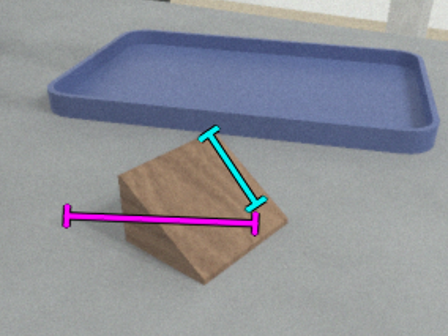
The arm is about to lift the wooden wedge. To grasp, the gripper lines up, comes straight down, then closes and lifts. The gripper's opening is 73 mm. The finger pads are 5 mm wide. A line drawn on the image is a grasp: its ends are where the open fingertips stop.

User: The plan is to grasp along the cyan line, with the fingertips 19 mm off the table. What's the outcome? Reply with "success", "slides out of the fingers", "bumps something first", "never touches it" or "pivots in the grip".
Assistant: slides out of the fingers
